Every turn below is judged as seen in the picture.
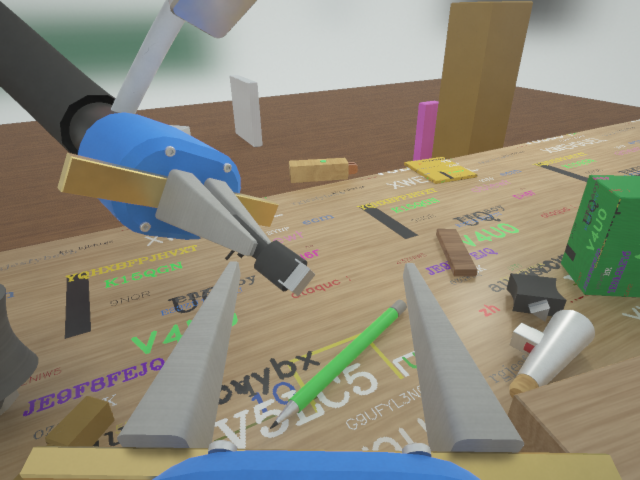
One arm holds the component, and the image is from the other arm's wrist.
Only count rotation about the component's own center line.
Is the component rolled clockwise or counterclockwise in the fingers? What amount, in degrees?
25.4 deg clockwise
